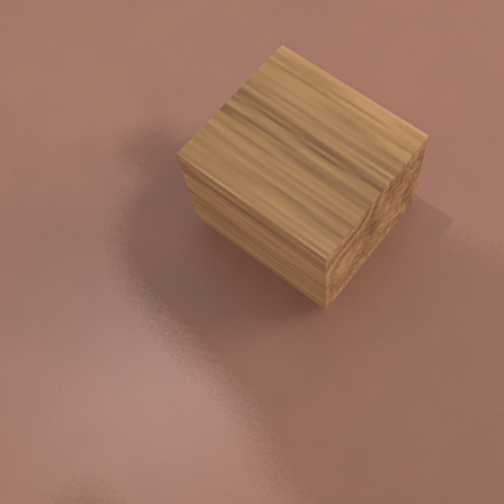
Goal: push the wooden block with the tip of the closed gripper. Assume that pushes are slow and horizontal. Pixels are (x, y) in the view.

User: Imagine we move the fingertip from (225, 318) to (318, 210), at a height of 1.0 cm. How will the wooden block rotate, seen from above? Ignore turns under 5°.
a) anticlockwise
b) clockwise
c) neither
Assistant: a
